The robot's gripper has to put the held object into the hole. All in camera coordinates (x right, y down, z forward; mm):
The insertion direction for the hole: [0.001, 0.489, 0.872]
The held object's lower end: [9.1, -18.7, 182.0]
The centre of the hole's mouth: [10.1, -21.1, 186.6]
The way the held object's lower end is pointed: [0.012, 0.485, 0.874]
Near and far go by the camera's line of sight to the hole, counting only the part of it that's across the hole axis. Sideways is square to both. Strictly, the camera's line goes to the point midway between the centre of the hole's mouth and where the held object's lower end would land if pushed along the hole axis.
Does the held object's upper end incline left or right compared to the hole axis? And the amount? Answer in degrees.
left, 1 deg
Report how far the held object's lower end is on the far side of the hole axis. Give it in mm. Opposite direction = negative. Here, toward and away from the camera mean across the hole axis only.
-4.5
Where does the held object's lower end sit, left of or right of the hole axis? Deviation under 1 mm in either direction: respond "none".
none
